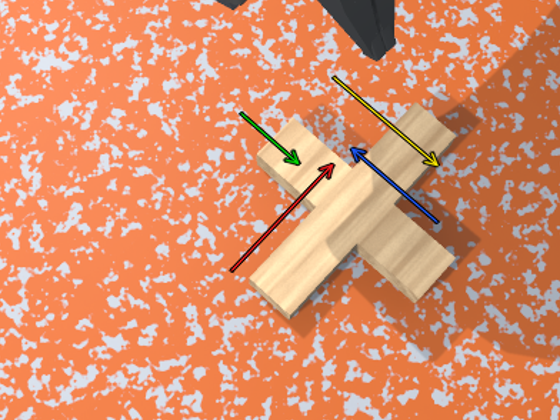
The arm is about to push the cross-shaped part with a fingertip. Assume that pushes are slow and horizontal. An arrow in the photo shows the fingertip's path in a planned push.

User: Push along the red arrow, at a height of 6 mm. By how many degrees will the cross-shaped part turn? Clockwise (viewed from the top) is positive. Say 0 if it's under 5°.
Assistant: 29
